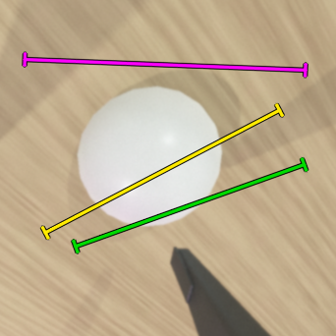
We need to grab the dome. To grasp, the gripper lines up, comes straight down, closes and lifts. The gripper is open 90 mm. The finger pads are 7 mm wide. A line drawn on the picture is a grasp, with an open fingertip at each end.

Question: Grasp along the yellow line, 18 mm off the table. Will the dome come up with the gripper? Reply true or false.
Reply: false
